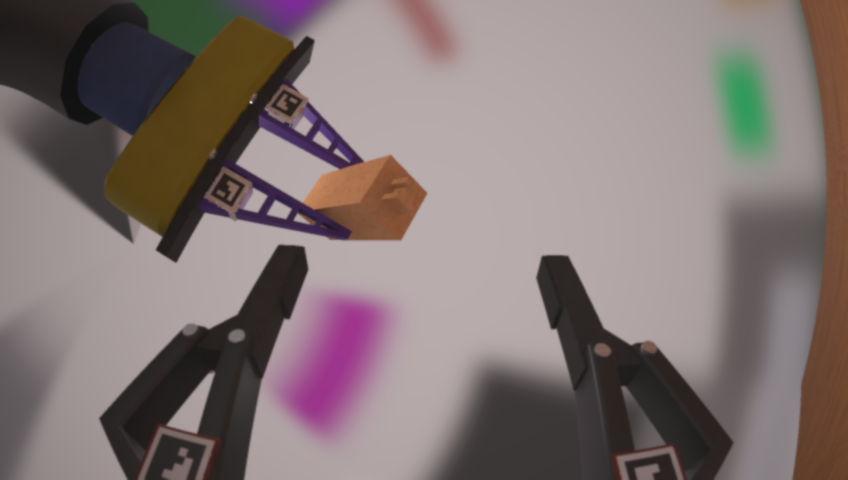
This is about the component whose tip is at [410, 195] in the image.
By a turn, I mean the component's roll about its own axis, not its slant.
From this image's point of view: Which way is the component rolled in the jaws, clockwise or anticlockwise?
Clockwise
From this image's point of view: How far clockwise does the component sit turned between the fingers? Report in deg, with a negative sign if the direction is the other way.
4
